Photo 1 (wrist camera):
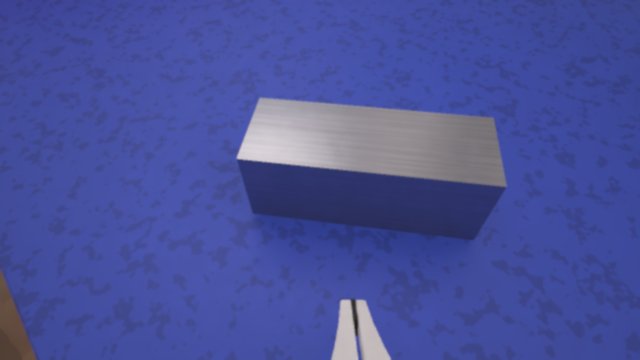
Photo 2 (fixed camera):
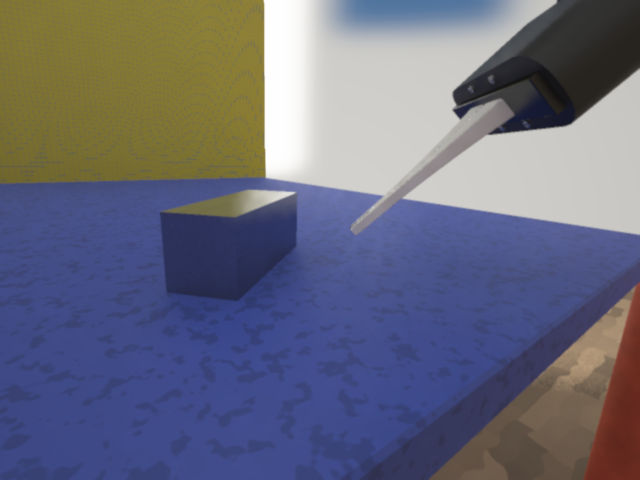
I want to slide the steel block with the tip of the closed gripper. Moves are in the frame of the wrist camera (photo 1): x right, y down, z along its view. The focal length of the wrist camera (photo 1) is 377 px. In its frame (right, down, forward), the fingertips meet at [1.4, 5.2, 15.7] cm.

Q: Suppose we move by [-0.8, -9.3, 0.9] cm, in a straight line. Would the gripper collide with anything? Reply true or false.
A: false
